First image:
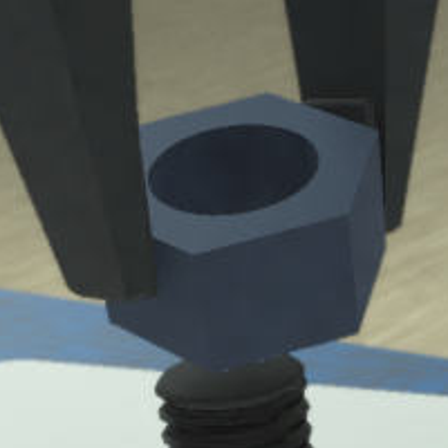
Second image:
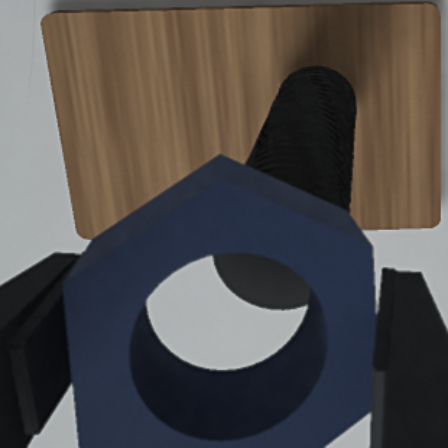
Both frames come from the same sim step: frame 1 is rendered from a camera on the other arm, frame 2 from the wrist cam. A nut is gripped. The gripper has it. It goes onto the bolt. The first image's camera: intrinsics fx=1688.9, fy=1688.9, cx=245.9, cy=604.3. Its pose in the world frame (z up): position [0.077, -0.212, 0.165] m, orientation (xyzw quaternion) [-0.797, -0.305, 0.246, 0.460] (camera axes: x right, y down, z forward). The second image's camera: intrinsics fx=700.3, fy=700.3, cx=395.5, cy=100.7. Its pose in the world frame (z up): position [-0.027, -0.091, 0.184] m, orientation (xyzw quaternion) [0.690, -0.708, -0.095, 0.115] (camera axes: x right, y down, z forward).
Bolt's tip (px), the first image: (229, 372)
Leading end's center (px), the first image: (249, 287)
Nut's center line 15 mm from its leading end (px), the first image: (235, 183)
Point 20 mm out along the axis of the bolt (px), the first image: (210, 218)
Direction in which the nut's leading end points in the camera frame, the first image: [0.12, 0.71, 0.70]
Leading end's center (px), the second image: (230, 292)
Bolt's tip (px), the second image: (278, 254)
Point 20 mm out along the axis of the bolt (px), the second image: (256, 340)
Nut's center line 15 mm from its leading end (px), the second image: (231, 339)
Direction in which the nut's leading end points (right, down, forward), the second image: [-0.24, -0.08, 0.97]
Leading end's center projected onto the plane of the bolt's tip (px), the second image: (243, 254)
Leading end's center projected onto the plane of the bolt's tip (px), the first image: (258, 360)
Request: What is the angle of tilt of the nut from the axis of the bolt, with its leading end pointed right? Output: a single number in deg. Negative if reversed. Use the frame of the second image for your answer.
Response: -8
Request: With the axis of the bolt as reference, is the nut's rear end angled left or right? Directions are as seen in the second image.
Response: Right
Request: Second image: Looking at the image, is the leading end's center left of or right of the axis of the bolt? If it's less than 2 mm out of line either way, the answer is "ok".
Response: Left
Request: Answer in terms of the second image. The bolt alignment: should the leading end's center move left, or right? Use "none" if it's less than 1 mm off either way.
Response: Right
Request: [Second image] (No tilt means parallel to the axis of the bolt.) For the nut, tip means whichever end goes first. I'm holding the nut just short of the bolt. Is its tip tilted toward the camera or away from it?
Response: Away from the camera.
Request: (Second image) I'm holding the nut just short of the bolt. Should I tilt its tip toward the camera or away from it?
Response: Toward the camera.
